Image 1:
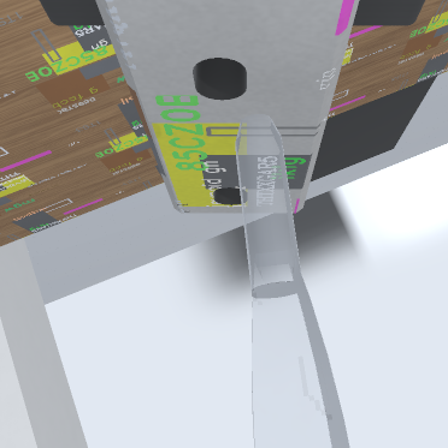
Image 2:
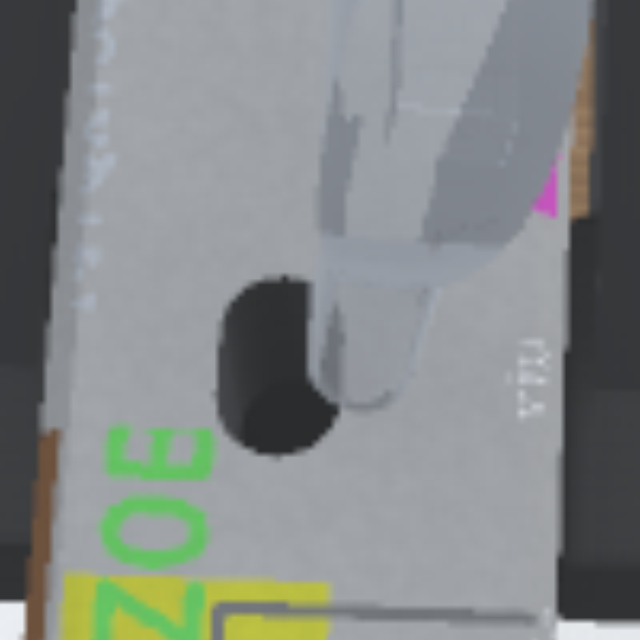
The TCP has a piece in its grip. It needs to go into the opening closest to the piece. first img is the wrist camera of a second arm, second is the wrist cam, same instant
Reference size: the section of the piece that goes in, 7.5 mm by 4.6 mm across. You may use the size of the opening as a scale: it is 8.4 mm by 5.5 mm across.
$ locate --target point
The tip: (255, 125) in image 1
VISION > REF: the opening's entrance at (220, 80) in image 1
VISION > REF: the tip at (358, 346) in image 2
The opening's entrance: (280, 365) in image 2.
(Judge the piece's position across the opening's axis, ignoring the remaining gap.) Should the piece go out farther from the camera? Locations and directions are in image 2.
Yes
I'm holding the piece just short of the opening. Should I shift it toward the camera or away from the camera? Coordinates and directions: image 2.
I should shift it away from the camera.
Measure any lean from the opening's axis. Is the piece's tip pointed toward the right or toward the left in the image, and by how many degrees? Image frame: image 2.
Toward the left, 6°
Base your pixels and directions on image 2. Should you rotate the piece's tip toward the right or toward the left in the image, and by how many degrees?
Toward the right, 6°
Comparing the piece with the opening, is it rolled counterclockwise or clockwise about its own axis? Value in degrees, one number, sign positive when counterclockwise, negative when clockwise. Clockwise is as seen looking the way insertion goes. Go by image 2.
0
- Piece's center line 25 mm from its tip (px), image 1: (288, 379)
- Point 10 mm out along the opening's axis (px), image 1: (218, 169)
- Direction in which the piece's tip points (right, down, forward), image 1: [-0.11, -0.93, 0.34]
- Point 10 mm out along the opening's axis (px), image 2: (267, 285)
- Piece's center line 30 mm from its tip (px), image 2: (432, 48)
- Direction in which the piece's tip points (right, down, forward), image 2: [-0.20, 0.29, 0.93]
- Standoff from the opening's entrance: 4.9 mm
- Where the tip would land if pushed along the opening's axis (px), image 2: (362, 384)
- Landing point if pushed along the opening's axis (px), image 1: (255, 83)
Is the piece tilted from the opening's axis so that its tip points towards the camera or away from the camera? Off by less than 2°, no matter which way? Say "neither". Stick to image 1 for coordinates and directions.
neither
